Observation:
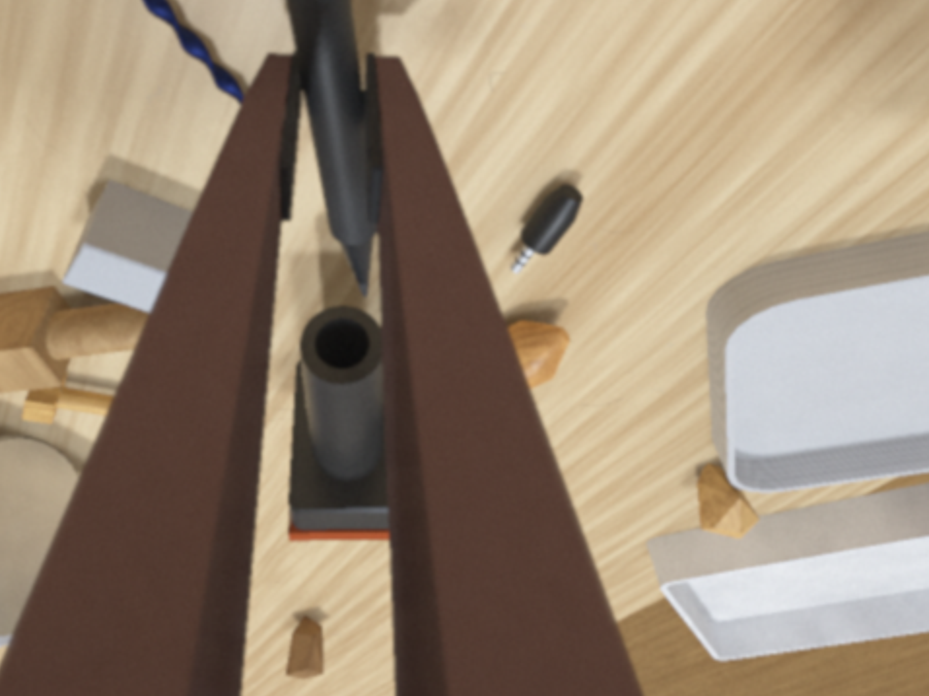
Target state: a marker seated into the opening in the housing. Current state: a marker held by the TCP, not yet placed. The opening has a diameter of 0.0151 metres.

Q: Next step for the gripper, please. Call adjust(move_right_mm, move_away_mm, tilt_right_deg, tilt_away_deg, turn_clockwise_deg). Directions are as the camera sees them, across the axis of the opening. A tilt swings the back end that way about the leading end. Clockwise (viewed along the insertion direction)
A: adjust(-6.7, -6.7, 5, 0, 0)
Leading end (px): (365, 295)
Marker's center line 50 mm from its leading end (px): (343, 158)
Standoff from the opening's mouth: 11.2 mm
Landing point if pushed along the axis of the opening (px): (365, 319)
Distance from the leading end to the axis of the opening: 9.5 mm
